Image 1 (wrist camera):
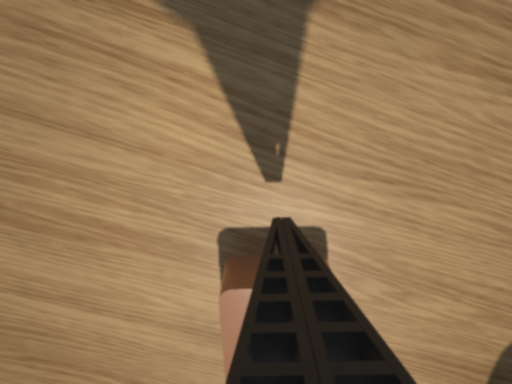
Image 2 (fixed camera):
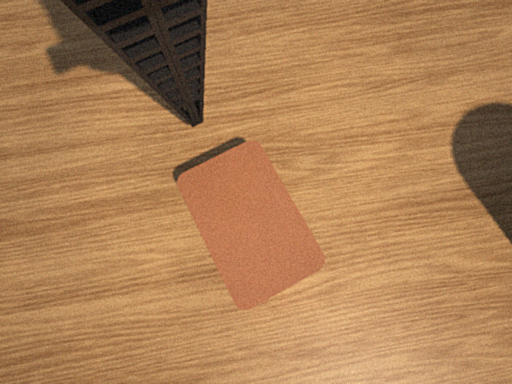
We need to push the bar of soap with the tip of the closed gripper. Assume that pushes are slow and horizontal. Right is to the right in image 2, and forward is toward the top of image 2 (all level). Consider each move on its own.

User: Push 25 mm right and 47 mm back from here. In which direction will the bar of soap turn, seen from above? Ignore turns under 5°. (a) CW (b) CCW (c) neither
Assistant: c

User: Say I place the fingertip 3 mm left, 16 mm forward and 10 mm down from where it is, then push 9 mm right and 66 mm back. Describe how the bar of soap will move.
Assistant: It slides, and turns counterclockwise by about 10° (seen from above).

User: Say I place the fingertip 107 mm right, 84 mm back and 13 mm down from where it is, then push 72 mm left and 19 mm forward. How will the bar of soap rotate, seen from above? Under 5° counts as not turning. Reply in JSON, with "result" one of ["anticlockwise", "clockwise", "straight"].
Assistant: {"result": "clockwise"}

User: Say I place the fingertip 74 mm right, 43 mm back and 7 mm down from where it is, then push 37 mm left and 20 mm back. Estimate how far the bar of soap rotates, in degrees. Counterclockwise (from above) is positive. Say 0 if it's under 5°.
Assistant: 0

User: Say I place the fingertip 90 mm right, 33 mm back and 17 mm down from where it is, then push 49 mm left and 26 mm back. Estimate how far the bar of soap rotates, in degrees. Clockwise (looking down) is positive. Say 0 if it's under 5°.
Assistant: 0

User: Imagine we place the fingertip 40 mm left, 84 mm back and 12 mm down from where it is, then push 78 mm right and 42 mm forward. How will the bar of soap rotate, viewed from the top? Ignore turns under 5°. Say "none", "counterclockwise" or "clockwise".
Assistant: clockwise
